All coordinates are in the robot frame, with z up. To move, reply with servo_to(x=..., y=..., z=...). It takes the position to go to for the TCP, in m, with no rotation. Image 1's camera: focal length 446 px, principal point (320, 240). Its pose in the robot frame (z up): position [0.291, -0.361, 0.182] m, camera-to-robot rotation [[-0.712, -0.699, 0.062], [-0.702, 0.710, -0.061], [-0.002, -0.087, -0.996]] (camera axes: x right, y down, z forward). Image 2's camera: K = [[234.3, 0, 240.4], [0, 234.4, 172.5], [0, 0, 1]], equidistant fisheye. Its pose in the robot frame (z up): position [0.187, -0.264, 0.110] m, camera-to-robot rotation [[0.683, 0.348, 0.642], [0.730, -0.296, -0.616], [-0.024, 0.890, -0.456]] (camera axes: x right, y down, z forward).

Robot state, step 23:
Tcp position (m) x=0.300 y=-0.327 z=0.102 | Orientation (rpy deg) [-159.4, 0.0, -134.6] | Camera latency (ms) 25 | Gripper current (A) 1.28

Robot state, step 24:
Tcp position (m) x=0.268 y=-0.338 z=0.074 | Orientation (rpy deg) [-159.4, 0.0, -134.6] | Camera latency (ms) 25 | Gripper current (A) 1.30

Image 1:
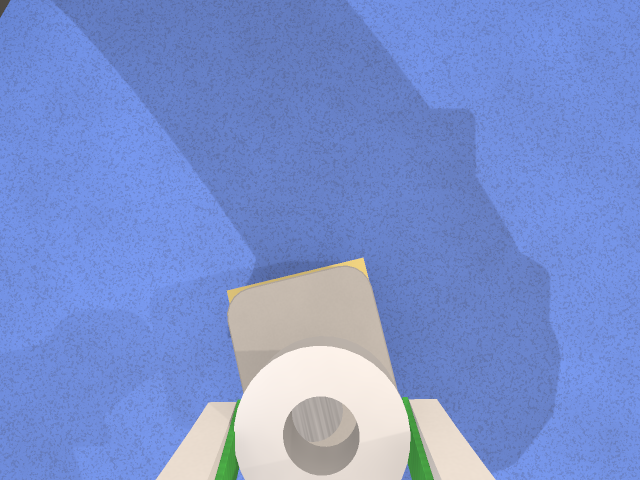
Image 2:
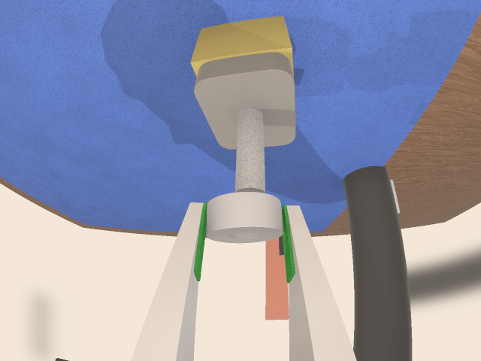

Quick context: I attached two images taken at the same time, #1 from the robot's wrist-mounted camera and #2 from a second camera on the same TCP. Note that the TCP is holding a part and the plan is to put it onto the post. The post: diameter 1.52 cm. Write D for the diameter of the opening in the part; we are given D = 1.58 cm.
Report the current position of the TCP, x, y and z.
x=0.268 y=-0.338 z=0.074
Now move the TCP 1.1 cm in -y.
servo_to(x=0.268, y=-0.349, z=0.074)
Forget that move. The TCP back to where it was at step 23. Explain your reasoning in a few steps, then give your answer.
Now at x=0.268 y=-0.338 z=0.074
Move by x=0.032 y=0.011 z=0.028
x: 0.268 + 0.032 = 0.300
y: -0.338 + 0.011 = -0.327
z: 0.074 + 0.028 = 0.102
So: servo_to(x=0.300, y=-0.327, z=0.102)
